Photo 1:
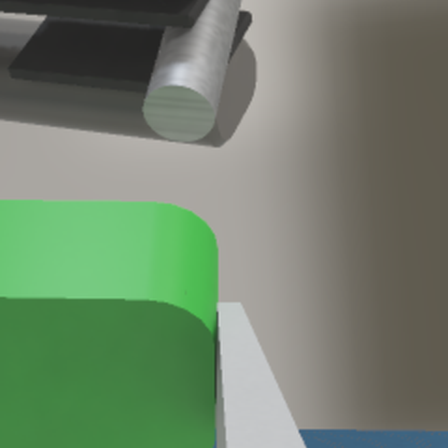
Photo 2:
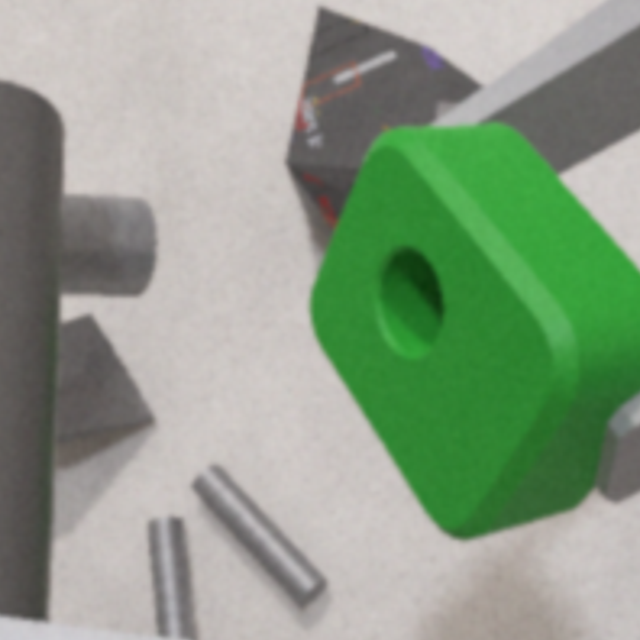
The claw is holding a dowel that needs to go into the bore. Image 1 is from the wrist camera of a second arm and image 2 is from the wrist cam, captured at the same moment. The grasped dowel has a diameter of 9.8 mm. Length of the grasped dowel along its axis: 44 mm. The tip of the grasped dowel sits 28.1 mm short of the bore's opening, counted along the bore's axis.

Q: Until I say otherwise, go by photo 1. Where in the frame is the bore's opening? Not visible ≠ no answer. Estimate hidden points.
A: [85, 277]

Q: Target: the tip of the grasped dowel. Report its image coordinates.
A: [178, 114]

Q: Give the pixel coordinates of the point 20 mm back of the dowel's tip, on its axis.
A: [202, 21]

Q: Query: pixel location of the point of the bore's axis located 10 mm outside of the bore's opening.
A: [93, 219]

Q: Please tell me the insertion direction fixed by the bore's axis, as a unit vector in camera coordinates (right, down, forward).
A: [-0.04, 0.78, -0.62]

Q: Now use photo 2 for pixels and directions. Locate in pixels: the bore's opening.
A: [407, 301]

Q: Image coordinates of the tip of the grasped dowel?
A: [137, 247]

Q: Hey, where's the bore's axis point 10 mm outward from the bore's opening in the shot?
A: [330, 312]

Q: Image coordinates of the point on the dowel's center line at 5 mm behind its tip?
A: [89, 245]

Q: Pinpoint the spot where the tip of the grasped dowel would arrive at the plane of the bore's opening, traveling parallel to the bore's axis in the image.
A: [368, 224]

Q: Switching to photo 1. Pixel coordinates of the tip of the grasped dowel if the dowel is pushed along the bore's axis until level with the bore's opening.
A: [167, 266]

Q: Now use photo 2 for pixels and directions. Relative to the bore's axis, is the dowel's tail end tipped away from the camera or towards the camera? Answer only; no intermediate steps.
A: away

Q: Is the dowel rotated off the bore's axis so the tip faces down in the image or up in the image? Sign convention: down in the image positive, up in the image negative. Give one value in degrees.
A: 7

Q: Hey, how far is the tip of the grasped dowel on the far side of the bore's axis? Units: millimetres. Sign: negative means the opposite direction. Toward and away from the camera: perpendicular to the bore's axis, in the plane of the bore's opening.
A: 5.4

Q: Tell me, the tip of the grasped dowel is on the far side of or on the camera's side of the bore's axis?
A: far side

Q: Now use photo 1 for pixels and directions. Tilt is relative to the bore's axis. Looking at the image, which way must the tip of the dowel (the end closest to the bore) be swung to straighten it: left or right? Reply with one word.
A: right
